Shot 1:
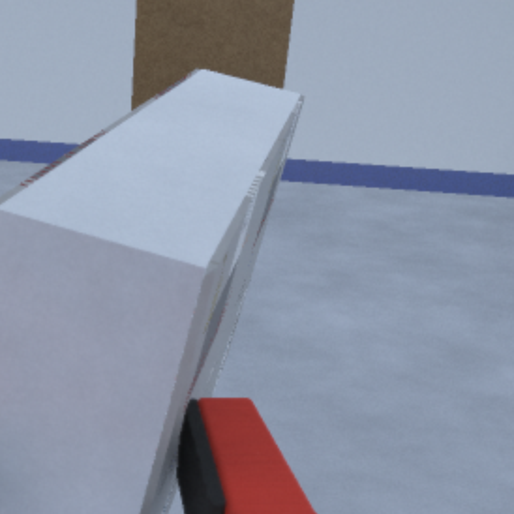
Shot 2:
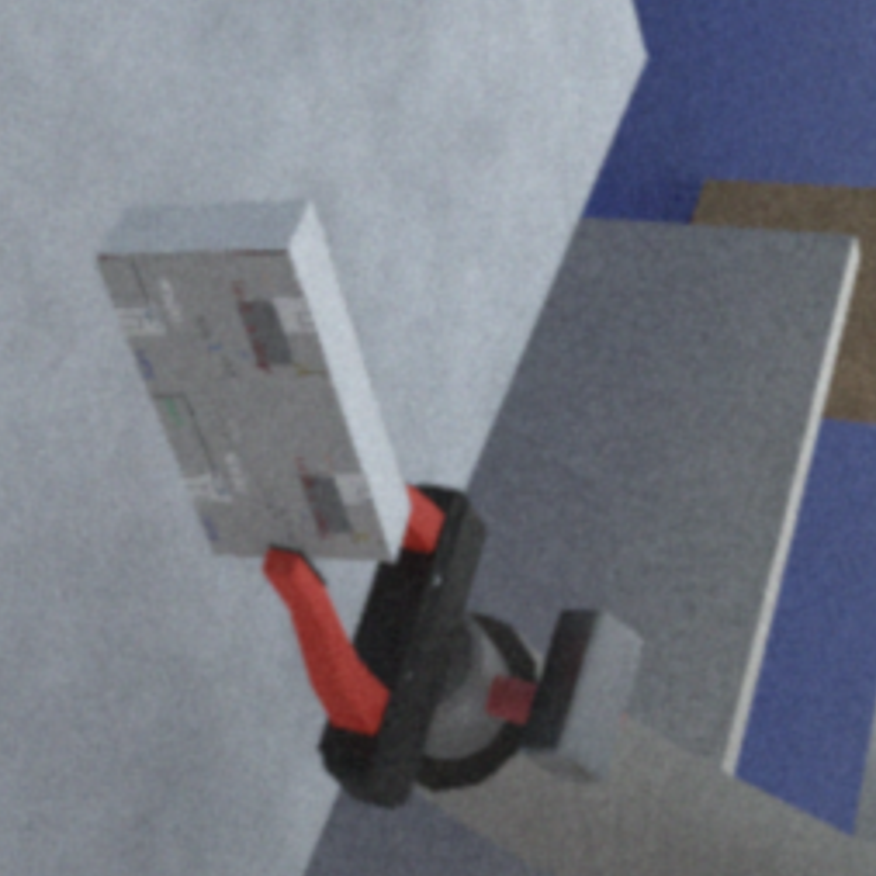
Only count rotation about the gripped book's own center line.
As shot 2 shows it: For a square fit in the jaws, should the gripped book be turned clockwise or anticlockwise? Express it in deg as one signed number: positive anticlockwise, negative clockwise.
-10

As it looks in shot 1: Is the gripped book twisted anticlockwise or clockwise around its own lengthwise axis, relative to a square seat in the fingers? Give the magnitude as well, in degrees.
clockwise, 10 degrees

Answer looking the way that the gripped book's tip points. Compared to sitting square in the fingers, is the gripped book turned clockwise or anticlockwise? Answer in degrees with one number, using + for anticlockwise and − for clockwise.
-10
